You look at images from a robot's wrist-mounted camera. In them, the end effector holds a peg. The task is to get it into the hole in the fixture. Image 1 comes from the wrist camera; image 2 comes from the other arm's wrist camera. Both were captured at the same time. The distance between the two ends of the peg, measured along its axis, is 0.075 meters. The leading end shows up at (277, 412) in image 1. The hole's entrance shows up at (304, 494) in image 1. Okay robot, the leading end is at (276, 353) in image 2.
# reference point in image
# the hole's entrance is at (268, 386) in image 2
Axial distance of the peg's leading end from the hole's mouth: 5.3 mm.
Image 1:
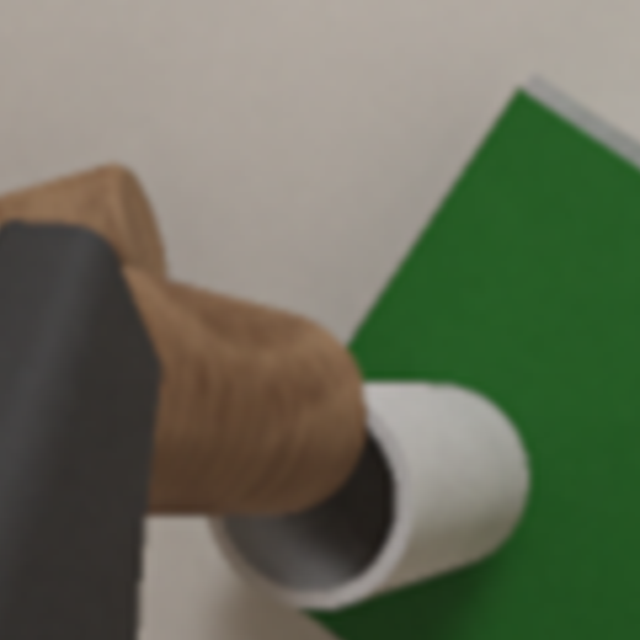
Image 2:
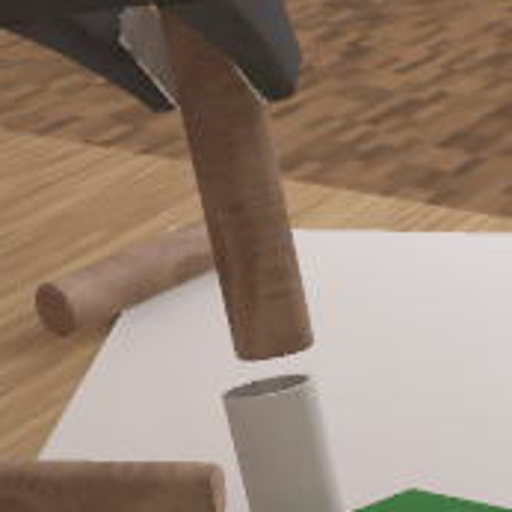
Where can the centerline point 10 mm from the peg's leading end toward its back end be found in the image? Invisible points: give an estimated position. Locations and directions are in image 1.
(225, 406)
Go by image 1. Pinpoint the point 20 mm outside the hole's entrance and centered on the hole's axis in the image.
(203, 507)
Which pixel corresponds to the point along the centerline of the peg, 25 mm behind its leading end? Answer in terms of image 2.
(250, 235)
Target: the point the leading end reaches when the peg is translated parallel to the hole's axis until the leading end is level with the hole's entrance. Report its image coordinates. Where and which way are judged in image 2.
(281, 377)
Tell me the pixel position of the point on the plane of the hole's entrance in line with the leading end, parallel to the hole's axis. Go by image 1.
(301, 412)
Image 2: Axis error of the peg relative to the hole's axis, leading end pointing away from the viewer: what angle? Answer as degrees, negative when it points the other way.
-2
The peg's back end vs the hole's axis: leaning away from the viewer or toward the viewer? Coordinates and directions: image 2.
away
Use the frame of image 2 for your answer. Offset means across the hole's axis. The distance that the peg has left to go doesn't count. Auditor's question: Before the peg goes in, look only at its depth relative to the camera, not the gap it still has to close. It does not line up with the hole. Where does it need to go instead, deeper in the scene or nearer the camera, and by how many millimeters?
Nearer the camera, 6.6 mm
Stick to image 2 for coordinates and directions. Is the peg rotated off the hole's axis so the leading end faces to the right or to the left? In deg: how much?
1 degree left
